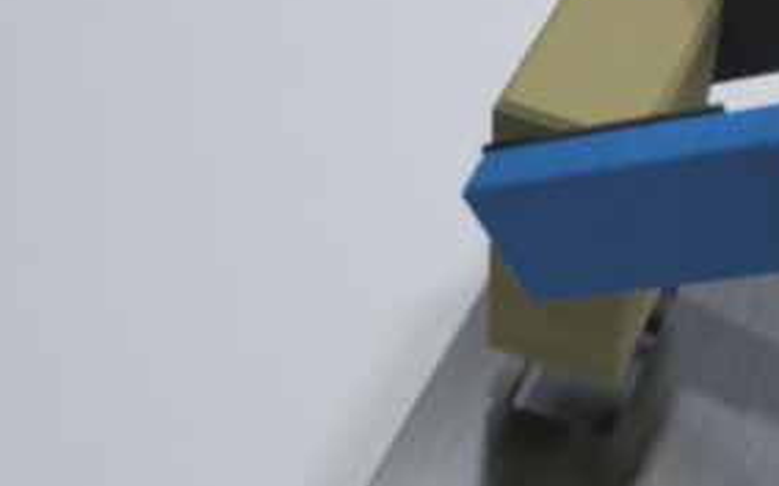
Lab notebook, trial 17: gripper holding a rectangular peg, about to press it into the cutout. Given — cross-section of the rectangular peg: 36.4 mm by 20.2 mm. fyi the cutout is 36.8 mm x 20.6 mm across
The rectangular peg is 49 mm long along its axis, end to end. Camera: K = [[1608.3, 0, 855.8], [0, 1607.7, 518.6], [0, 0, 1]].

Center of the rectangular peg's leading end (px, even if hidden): [591, 291]
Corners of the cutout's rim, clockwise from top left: [567, 243], [682, 280], [609, 436], [485, 395]
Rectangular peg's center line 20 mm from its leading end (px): [600, 200]
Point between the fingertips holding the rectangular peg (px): [566, 119]
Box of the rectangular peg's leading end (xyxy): [498, 205, 678, 385]
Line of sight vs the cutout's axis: 42°
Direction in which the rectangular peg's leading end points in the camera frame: [-0.19, 0.57, 0.80]
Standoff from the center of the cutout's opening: 10.6 mm
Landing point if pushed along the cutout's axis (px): [587, 336]
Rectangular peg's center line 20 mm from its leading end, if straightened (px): [600, 199]
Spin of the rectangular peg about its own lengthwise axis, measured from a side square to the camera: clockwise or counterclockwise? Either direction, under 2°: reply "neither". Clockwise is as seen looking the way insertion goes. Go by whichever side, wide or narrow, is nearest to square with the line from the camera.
Clockwise
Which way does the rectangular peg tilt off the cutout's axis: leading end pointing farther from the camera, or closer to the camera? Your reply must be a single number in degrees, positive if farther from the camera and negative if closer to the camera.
1
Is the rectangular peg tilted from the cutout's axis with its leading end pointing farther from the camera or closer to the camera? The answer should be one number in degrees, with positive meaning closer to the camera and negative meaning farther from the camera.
-1
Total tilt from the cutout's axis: 1°
